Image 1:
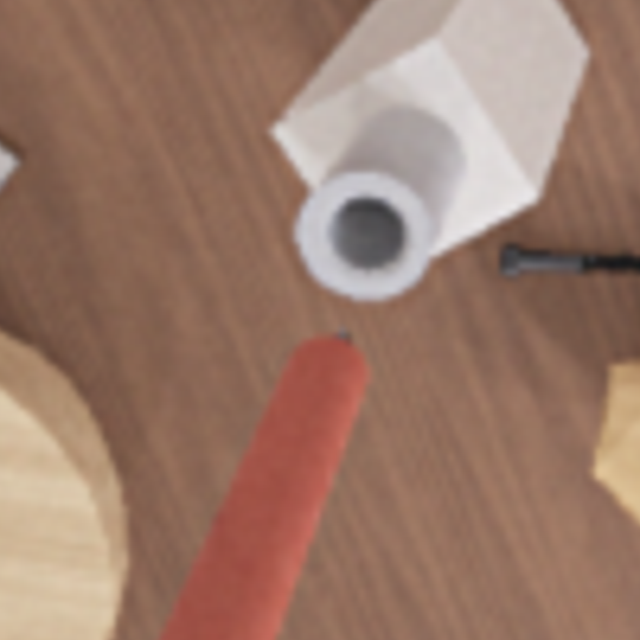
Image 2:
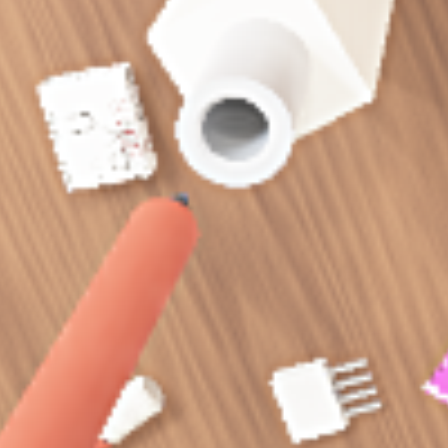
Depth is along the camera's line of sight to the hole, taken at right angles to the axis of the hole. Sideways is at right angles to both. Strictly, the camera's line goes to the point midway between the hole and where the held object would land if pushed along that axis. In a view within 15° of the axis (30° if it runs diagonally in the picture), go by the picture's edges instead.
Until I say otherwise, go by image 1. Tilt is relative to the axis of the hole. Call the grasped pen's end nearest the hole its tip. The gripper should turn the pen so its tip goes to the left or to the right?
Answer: So the tip goes to the right.
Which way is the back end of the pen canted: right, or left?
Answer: It's canted right.
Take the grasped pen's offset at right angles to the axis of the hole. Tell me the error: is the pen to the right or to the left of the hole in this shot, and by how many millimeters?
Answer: To the right, 3.2 millimeters
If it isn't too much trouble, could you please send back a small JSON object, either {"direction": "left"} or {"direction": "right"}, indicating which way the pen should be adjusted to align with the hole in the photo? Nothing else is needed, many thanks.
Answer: {"direction": "left"}
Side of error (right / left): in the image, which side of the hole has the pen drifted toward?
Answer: Right
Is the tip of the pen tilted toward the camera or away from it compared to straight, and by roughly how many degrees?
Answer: Away from the camera, 2°
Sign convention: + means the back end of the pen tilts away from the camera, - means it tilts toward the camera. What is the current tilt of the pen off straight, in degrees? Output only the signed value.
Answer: -2
